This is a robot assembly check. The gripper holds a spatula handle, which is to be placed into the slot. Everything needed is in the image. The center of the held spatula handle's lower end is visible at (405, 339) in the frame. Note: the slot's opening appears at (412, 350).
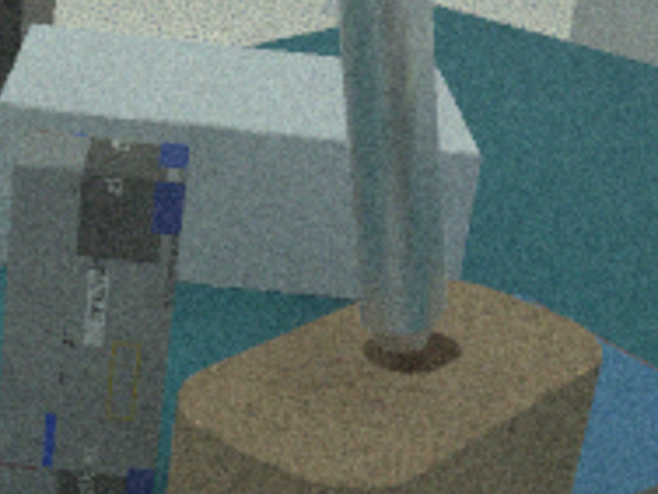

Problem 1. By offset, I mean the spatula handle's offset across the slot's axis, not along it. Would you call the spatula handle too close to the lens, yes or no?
Yes
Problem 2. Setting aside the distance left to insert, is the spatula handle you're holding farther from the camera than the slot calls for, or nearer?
Nearer
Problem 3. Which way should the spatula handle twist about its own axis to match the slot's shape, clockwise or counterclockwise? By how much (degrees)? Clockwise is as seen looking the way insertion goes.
14° clockwise
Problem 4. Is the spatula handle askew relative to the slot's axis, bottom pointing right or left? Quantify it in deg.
12° right
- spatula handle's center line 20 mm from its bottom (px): (396, 198)
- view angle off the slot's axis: 65°
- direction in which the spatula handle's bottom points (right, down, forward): [0.09, 0.93, 0.36]
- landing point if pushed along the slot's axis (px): (399, 375)
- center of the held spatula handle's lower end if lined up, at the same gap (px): (418, 315)
